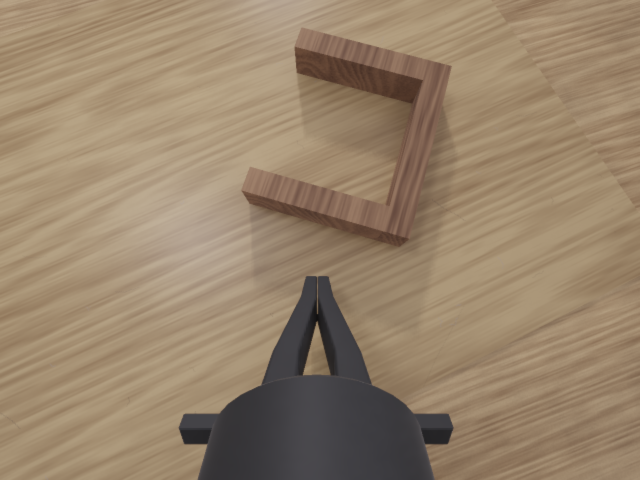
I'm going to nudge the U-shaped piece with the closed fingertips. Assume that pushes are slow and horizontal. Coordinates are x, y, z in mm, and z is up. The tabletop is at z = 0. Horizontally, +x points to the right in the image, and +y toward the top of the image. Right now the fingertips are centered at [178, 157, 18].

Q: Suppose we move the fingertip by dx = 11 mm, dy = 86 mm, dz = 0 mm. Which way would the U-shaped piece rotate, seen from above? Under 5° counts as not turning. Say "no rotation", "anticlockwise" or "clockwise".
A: clockwise
